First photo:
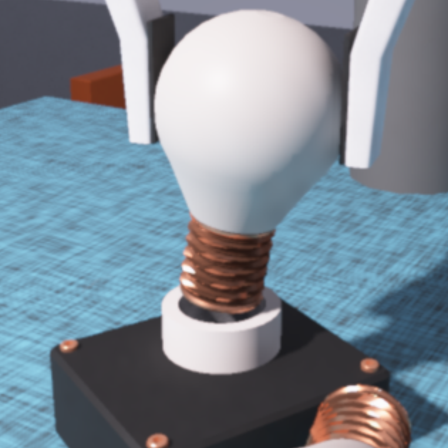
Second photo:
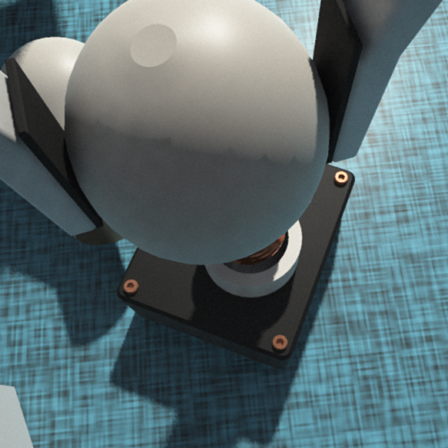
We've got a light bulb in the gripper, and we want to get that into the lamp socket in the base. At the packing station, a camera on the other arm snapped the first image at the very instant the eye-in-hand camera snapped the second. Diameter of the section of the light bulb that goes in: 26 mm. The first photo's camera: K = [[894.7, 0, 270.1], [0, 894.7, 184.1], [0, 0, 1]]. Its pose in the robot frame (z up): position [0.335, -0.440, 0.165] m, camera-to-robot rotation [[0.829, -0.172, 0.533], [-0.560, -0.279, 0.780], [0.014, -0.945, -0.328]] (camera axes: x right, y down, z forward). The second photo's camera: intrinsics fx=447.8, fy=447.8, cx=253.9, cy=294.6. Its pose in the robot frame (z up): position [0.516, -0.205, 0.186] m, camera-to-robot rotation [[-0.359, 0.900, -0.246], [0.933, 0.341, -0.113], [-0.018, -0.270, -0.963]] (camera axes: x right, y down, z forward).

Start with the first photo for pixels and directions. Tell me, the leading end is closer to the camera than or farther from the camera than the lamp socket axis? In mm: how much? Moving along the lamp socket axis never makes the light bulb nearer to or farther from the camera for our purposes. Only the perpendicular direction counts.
closer, 0.8 mm
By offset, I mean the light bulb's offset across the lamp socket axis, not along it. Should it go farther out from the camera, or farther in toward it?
Farther out from the camera, 0.8 mm.
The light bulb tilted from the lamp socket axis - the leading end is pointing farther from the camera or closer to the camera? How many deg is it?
farther, 2 deg
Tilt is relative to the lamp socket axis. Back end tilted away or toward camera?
toward
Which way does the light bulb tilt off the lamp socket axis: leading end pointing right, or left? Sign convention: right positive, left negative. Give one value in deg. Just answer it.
-9
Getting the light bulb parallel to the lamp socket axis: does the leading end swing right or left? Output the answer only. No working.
right
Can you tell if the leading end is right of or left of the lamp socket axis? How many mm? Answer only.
left, 0.5 mm
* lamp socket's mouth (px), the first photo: (221, 303)
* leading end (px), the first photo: (220, 293)
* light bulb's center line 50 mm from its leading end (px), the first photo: (248, 136)
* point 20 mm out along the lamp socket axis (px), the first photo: (221, 242)
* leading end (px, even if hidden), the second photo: (249, 230)
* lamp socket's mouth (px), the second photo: (249, 236)
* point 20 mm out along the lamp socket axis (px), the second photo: (248, 210)
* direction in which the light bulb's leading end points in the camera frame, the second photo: [0.17, 0.20, 0.97]
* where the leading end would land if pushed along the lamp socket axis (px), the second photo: (249, 234)
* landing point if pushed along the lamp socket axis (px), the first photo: (220, 304)
